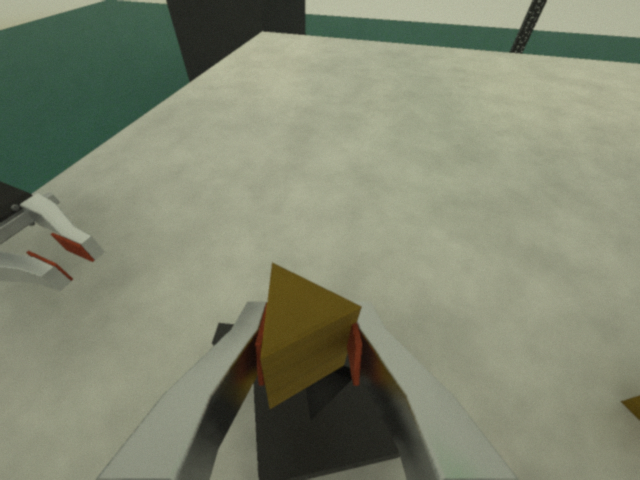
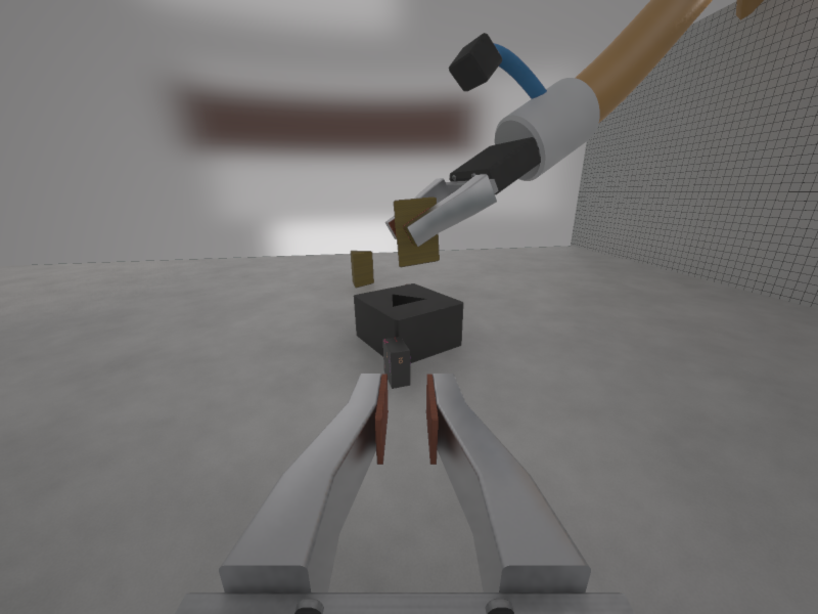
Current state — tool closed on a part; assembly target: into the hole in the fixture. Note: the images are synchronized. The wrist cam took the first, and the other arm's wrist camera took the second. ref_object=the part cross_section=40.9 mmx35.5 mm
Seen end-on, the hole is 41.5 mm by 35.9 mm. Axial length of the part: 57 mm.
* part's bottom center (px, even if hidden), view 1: (297, 365)
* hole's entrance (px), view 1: (323, 378)
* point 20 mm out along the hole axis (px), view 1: (324, 367)
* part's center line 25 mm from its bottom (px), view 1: (297, 342)
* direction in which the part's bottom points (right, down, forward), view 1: [-0.04, 0.70, 0.71]
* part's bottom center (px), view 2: (414, 262)
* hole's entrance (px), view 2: (404, 299)
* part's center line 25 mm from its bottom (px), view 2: (412, 235)
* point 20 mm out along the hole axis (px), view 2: (403, 280)
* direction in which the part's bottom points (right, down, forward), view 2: [0.08, 0.94, 0.32]
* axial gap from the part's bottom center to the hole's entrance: 40.3 mm
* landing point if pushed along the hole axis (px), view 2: (414, 303)
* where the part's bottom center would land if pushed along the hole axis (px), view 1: (299, 388)
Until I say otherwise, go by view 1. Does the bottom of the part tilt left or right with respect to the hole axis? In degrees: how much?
left, 2.5 degrees
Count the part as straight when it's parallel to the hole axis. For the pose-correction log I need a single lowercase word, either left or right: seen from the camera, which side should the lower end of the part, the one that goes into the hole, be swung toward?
right
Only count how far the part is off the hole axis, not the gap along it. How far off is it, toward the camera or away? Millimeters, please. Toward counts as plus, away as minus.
+5.5 mm
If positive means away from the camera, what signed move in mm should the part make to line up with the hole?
+5.5 mm
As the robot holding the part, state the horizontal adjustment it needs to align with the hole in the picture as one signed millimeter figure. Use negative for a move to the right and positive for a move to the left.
-14.8 mm
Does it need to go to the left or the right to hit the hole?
right
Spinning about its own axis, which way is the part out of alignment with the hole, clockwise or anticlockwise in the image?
It's out clockwise.
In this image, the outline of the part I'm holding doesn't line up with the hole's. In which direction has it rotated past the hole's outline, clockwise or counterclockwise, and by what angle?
Clockwise, 10.5°.
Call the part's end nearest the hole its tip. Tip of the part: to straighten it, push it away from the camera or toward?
Away
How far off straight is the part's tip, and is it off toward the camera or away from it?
3.2°, toward the camera
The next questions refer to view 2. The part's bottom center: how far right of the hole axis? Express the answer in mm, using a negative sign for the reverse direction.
+10.8
